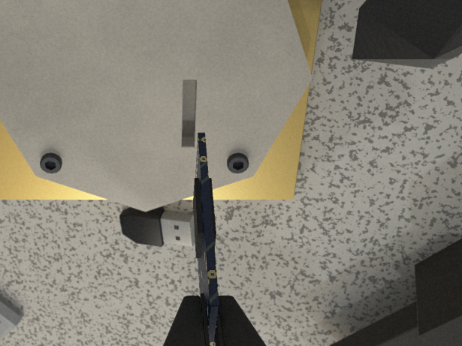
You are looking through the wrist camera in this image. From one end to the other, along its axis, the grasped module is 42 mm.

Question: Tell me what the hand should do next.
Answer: Tilt the grasped module's tail end 12° nearer to the camera, pivoting on its leading end. Shift the grasped module 1 mm to the left and 9 mm further from the camera. Then push it straight in.
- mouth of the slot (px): (189, 114)
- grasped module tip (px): (199, 164)
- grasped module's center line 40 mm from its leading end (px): (210, 326)
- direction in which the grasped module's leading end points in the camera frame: [0.00, -0.66, 0.75]
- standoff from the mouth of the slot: 40 mm
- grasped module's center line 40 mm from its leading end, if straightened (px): (213, 297)
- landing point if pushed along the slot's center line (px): (190, 86)
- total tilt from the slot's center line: 12°
